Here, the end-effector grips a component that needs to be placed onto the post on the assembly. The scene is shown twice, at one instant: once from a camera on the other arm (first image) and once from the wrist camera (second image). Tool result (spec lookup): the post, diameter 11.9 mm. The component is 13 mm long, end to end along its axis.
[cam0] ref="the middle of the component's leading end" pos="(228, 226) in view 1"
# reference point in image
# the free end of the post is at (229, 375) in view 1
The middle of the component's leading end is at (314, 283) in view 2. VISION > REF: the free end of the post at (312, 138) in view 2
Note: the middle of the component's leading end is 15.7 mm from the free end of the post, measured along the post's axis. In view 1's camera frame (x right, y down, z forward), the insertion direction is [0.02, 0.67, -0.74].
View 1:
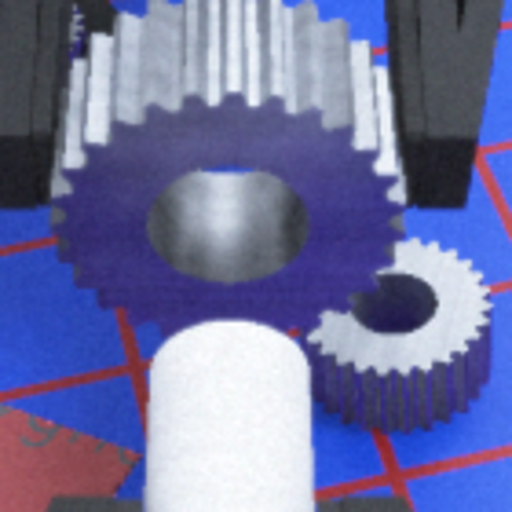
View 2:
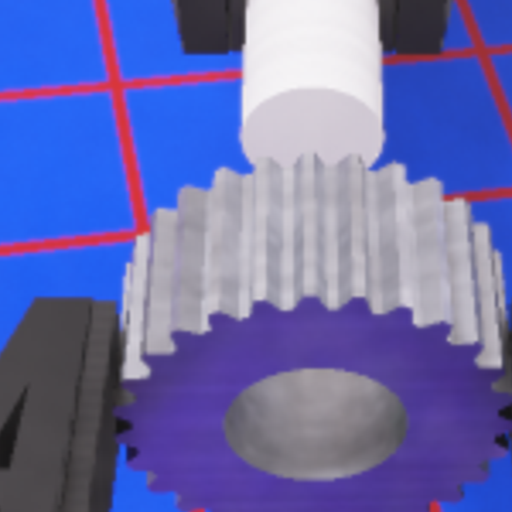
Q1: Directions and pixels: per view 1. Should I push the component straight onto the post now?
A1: Yes. It's lined up and straight, so guide it straight on.
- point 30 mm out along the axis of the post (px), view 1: (231, 110)
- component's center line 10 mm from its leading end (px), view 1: (228, 142)
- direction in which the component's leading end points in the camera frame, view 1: [0.03, 0.67, -0.74]
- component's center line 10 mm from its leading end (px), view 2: (315, 389)
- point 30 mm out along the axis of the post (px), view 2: (312, 441)
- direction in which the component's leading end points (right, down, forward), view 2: [-0.03, -0.64, 0.76]
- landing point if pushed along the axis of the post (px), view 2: (314, 136)
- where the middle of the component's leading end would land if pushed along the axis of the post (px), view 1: (227, 374)

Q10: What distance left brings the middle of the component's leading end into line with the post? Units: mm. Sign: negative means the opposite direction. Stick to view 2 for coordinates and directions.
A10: 0.2
